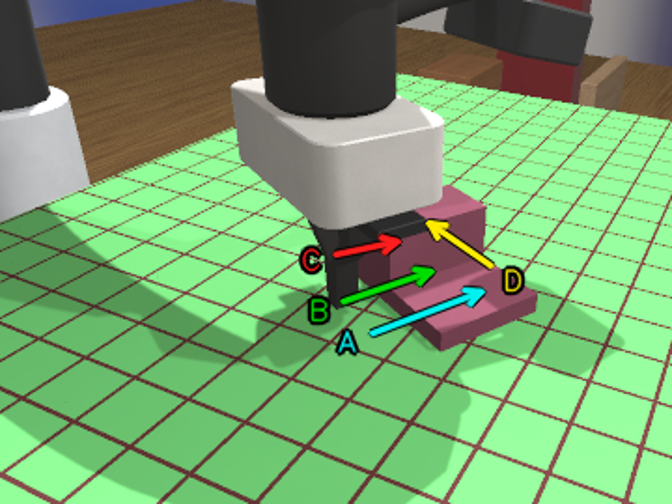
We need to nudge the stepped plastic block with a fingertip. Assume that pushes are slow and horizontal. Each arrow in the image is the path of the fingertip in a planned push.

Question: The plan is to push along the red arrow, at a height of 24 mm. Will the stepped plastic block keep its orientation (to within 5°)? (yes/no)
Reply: no
